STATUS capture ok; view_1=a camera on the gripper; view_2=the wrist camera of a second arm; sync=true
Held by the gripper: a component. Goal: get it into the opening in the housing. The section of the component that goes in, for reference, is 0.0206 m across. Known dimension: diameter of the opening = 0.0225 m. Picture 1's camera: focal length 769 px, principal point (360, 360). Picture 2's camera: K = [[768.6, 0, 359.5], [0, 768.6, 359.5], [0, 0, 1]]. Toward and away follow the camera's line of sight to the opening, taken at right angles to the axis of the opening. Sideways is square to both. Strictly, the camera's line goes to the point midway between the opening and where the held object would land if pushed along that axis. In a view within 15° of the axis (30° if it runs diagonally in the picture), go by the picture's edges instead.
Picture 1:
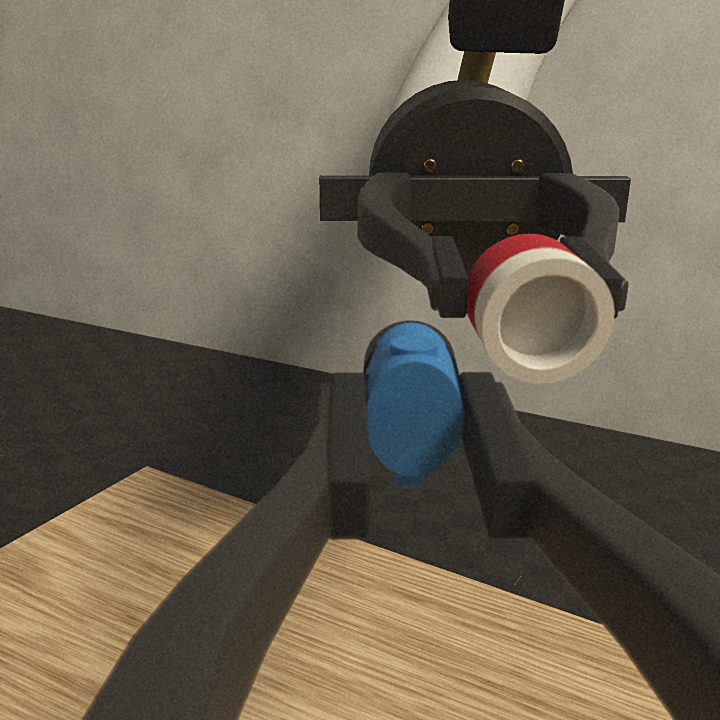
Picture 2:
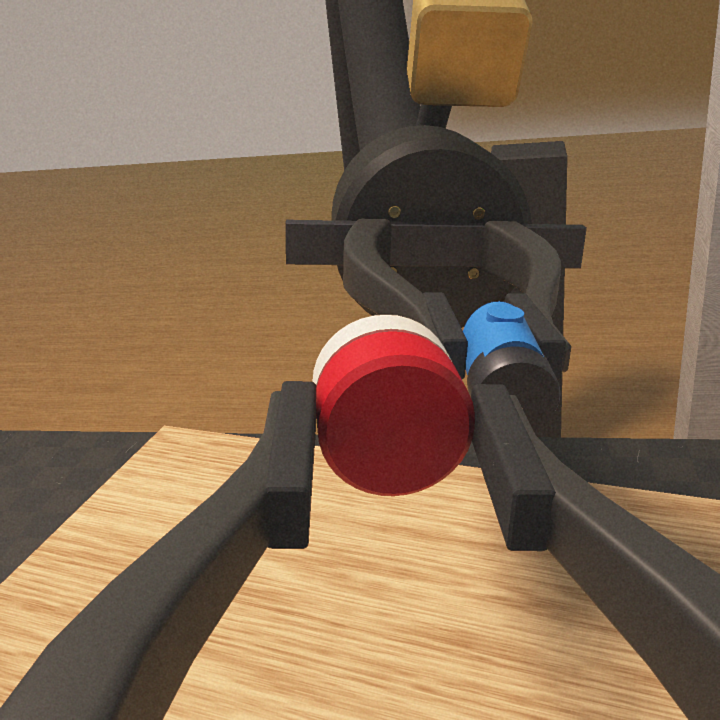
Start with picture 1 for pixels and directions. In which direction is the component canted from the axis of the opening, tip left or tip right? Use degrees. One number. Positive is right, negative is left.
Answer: 3
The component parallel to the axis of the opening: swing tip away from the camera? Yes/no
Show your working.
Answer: If it were straight, the component would be seen about 25° from end-on
It's seen about 20° from end-on
Its tail end leans 25 - 20 = 5° toward the camera, so its tip points away from the camera
So: no
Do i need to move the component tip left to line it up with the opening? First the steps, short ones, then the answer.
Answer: Tip at (409, 362), opening at (548, 323)
Gap along the axis ≈ 4.1 mm
Pushed straight in, it lands at (407, 355)
Its miss has a component of 139.5 px left
Scale that way ≈ 4.38 px/mm
Offset = 139.5 / 4.38 = 31.8 mm
So: no
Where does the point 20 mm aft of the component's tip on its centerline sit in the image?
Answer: (412, 396)
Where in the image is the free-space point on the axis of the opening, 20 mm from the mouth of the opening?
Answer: (576, 357)
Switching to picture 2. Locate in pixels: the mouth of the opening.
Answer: (382, 380)
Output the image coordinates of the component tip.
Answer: (517, 400)
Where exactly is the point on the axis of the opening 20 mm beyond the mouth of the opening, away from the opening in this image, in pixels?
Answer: (371, 347)
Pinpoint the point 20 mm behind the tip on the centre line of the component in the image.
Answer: (502, 362)
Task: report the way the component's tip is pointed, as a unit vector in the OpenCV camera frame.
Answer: [0.01, 0.44, -0.90]
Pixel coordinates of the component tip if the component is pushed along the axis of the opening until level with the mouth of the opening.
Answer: (522, 407)
